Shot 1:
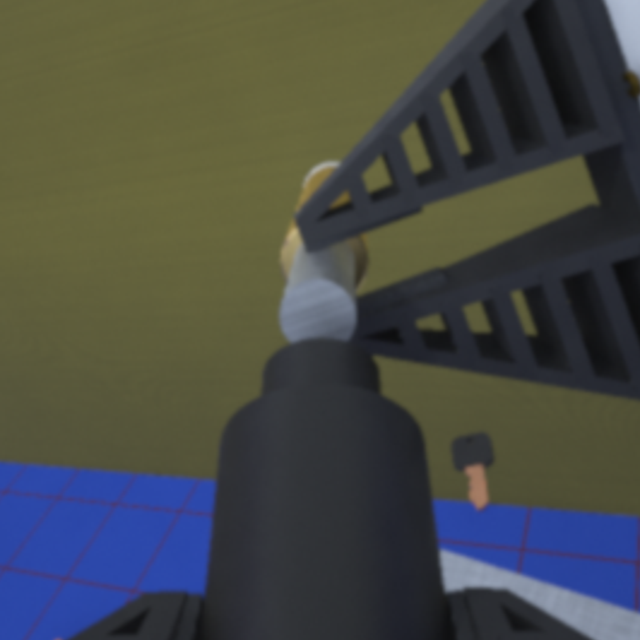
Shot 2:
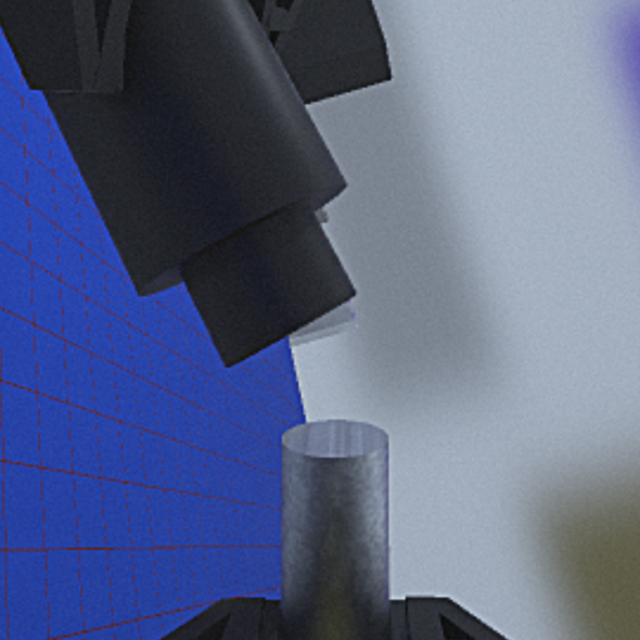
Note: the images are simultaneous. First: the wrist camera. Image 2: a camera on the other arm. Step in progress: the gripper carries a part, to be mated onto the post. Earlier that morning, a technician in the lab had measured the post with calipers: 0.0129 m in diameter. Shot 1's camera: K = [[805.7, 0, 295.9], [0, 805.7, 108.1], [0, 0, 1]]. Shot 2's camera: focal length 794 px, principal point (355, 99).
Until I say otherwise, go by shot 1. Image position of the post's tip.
(317, 316)
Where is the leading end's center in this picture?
(321, 375)
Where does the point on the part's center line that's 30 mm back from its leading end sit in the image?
(324, 578)
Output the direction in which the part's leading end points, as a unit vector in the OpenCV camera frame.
[0.01, -0.55, 0.83]
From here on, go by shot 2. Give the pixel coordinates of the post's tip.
(335, 437)
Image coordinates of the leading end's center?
(293, 330)
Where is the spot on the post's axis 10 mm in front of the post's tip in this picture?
(335, 352)
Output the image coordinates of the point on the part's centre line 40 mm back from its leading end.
(152, 54)
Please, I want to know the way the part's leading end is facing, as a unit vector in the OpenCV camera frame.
[0.48, 0.86, -0.19]
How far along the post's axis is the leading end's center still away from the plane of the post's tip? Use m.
0.0124 m
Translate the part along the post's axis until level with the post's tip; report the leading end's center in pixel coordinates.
(292, 435)
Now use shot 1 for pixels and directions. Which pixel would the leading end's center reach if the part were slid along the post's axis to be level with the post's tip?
(323, 346)
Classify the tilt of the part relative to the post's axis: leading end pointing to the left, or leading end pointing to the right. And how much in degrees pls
Left, 6 degrees
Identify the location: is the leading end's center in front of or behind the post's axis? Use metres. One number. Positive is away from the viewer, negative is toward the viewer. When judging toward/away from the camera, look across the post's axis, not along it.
0.0050
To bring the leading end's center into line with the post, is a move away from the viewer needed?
No
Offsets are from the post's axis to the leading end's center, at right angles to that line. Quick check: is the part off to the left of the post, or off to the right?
It's off to the right.
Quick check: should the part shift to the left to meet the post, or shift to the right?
It should shift to the left.
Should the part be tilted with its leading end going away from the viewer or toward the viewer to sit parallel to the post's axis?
Away
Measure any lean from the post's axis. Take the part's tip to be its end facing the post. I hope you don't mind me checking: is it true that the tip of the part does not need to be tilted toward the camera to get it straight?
Yes
